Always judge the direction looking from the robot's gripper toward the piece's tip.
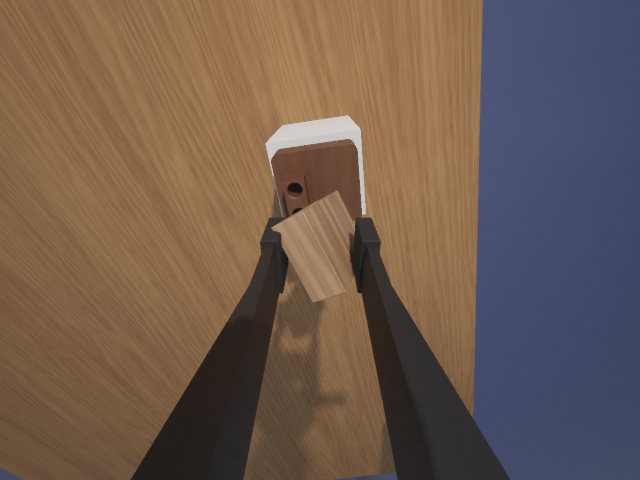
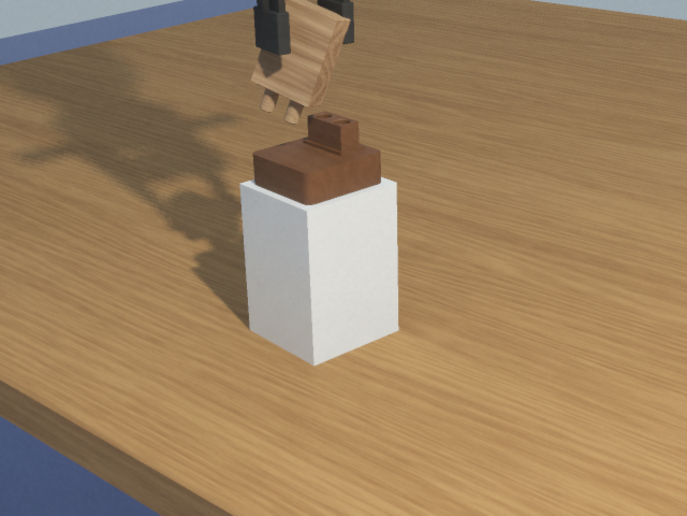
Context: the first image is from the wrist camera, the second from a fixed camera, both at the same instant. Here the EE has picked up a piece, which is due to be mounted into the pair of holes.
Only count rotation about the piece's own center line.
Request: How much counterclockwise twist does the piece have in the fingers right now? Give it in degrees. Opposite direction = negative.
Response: 29
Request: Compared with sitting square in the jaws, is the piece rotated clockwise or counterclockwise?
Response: Counterclockwise
